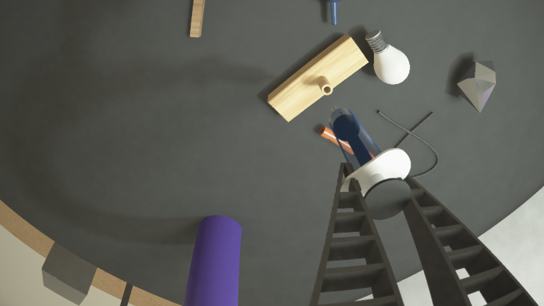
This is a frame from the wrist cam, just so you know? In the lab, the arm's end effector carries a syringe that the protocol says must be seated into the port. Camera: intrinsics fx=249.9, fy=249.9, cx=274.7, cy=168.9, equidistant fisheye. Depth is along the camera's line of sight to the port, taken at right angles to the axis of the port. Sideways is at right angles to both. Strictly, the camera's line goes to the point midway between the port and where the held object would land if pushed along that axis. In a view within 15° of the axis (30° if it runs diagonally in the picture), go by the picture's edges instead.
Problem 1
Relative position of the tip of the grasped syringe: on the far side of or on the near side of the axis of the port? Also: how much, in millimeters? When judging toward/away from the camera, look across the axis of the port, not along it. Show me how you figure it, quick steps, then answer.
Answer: Leading end at [334, 108], port at [327, 89]
Gap along the axis ≈ 27.7 mm
Pushed straight in, it lands at [327, 94]
Its miss has a component of 4.3 px to the far side
Scale that way ≈ 1.06 px/mm
Offset = 4.3 / 1.06 = 4.1 mm
So: Far side, 4.1 mm
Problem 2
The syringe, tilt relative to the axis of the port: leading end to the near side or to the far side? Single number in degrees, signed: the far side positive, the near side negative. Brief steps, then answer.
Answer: Leading end at [334, 108]
50 mm back along its center line: [352, 138]
If it were straight, that would be at [351, 144]
The difference has a component of 5.3 px to the near side
At about 1.33 px/mm, that's 5.3 / 1.33 = 4.0 mm
Its back end leans asin(4.0 / 50) = 5° that way, so its leading end points to the far side
So: +5
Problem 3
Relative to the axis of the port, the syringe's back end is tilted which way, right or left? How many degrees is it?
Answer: Right, 3 degrees
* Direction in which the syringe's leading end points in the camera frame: [-0.01, -0.56, 0.83]
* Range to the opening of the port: 21.8 cm
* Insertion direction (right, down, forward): [-0.02, -0.64, 0.77]
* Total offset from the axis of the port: 4.5 mm
